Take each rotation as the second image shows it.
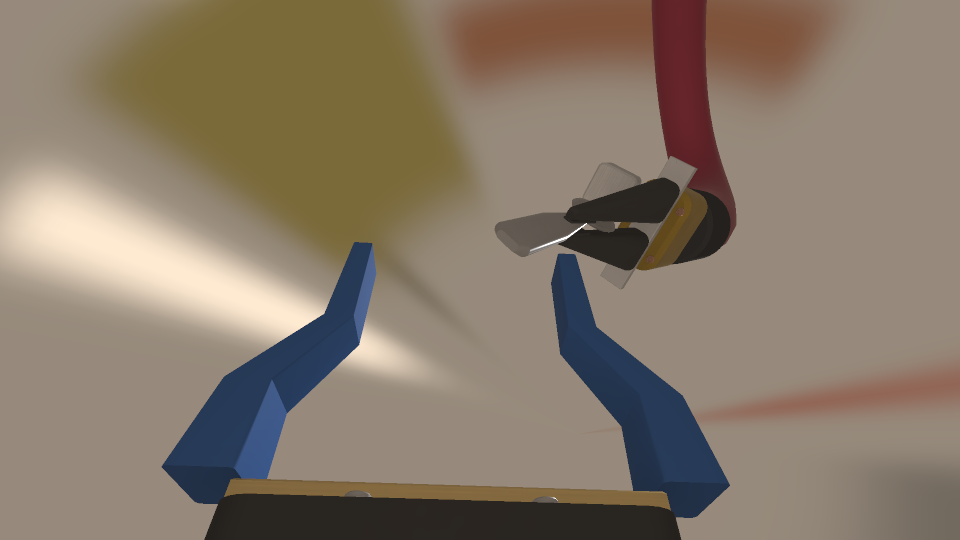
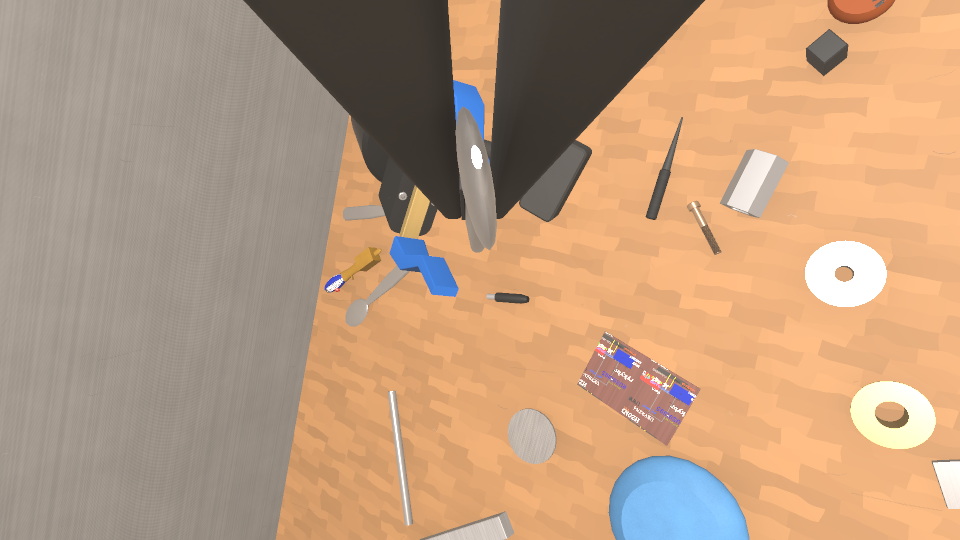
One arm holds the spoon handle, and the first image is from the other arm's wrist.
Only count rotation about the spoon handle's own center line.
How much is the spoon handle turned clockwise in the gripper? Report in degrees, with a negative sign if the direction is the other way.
-12

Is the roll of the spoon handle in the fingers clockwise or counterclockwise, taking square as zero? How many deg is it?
Counterclockwise, 12°
